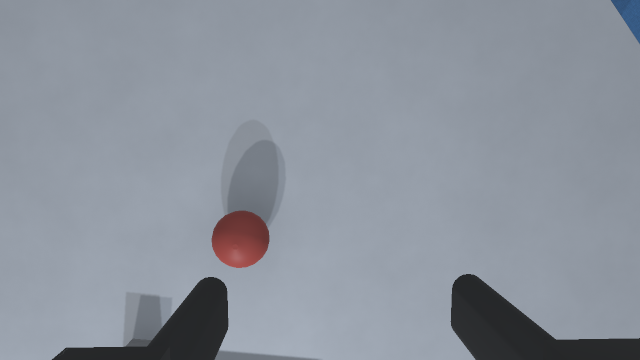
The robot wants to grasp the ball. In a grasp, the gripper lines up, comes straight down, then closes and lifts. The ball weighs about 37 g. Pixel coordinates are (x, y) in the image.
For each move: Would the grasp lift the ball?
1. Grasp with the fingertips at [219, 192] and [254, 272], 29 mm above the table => Yes
